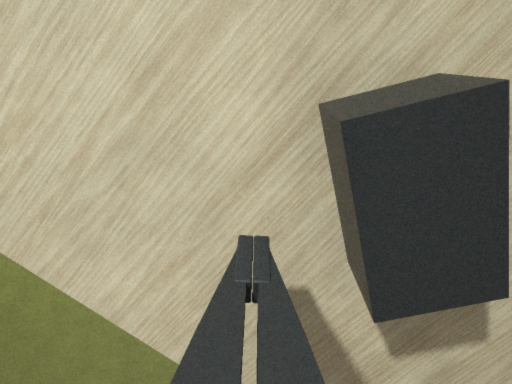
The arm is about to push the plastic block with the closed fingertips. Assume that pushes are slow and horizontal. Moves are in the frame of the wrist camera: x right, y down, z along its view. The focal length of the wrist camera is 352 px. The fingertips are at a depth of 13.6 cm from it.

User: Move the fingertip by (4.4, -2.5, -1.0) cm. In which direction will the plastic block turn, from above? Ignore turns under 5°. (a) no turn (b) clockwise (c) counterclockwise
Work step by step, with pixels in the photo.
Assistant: The push goes from (253, 245) to (374, 180).
In the photo, it goes mostly right.
The center of mass is at (407, 194). Projected to the push's height, it's at (421, 207).
The push's line passes above the center of mass.
Pushing right, above the center of mass, turns it clockwise.
Answer: b
